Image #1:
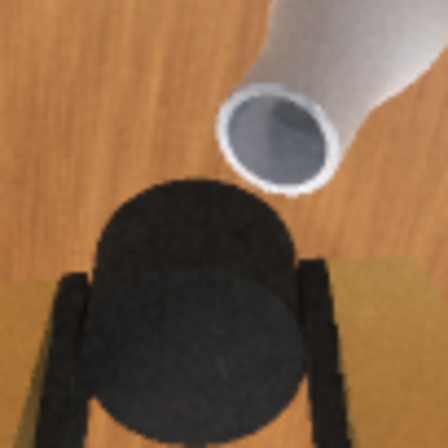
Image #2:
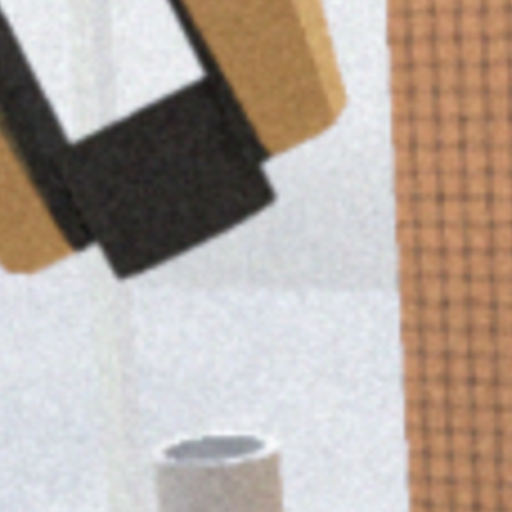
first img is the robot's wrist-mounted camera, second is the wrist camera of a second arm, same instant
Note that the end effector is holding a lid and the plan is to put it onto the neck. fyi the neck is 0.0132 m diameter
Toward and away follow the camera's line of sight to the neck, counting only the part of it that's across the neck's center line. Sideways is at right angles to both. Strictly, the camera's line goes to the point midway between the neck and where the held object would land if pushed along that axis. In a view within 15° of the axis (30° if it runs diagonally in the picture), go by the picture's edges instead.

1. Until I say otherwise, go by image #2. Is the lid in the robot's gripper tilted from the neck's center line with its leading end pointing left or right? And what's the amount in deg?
right, 23°
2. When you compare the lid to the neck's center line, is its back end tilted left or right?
left
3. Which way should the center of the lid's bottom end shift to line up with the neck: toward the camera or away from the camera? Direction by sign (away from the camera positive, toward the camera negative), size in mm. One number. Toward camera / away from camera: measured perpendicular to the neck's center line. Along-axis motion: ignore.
0.4
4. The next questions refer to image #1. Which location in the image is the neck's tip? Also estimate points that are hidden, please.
x=276, y=141
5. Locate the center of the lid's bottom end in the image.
x=196, y=264
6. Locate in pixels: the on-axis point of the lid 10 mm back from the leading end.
x=195, y=330
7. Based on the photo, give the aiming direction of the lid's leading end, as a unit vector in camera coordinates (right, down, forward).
[-0.03, -0.52, 0.85]
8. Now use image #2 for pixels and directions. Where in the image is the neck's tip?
x=214, y=447
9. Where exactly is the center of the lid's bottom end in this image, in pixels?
x=197, y=239
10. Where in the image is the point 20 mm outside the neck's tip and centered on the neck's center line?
x=200, y=252
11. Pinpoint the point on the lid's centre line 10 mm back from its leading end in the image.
x=152, y=149
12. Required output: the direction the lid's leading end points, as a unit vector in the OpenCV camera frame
[0.43, 0.84, 0.34]
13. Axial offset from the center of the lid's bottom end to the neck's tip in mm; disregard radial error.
21.4 mm
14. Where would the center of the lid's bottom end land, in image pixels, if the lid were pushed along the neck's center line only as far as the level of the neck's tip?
x=212, y=448
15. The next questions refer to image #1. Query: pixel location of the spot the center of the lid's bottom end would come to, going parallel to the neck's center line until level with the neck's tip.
x=277, y=138
